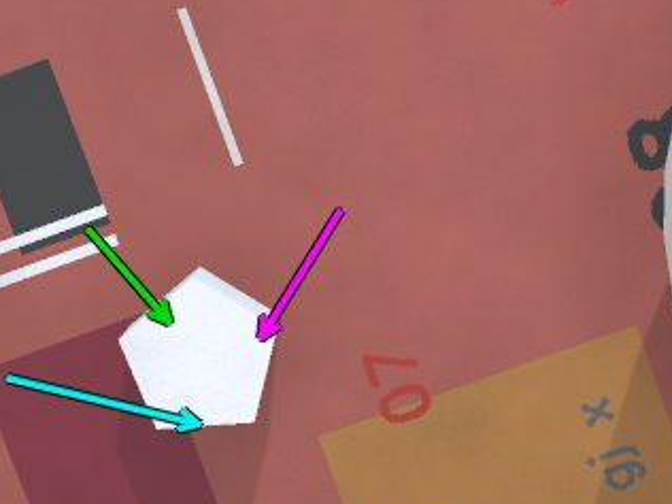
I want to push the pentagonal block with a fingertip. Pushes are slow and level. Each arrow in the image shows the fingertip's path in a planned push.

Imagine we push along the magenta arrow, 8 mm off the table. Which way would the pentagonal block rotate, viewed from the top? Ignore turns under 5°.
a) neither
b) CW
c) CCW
b
